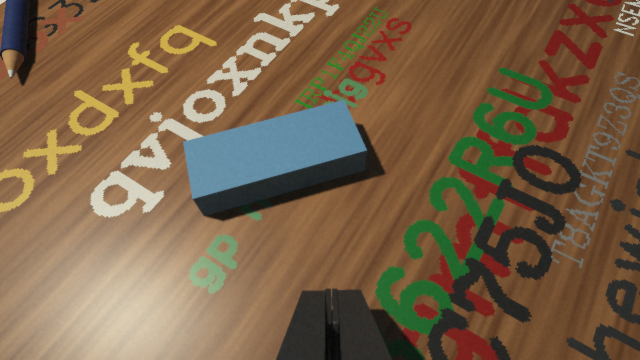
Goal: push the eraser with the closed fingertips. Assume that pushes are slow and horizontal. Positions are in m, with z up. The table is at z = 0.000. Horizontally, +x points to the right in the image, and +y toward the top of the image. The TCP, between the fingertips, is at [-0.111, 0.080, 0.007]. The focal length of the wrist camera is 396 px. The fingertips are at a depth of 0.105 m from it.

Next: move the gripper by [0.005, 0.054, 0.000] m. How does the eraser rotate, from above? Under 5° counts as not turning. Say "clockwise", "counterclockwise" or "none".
counterclockwise
